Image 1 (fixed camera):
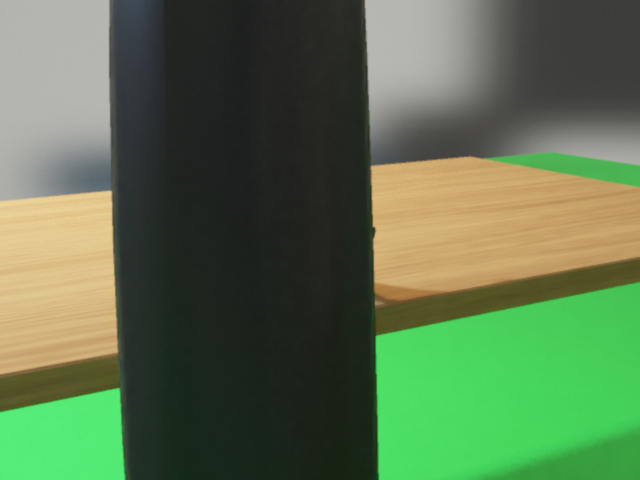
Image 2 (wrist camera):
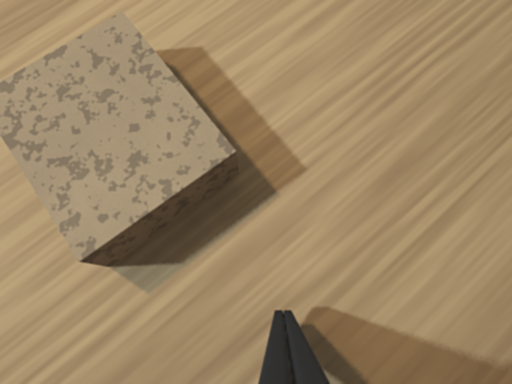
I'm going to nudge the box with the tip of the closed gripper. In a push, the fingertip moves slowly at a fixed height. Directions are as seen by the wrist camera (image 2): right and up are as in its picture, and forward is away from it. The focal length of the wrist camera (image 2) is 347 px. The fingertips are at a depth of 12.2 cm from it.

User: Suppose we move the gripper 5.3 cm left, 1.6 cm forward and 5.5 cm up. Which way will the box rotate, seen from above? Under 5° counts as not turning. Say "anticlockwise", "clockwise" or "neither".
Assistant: neither

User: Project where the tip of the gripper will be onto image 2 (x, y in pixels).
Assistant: [145, 173]
